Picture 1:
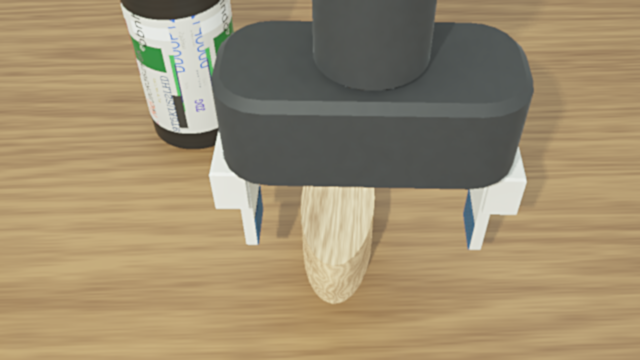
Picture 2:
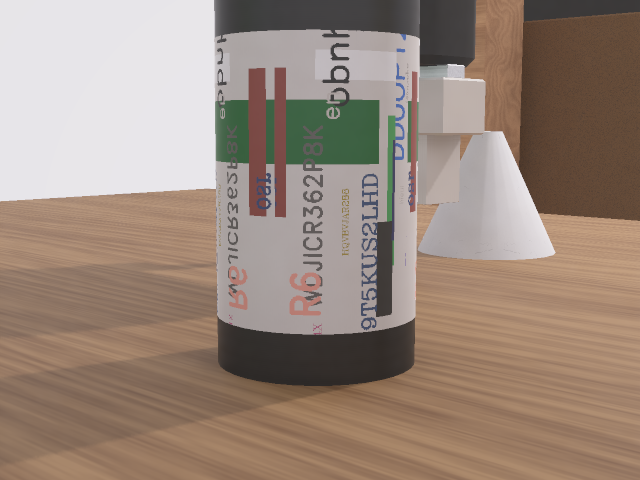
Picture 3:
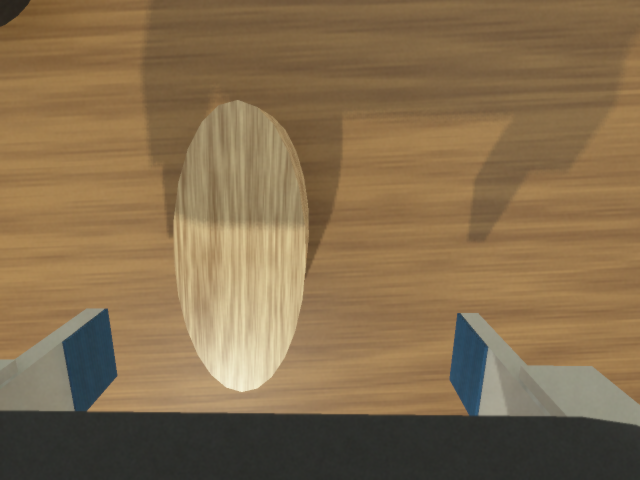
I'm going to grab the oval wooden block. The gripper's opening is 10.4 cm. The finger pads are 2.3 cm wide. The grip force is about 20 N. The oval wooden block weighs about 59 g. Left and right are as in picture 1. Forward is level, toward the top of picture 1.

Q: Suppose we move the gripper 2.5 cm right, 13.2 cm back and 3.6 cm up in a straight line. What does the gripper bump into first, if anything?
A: Nothing
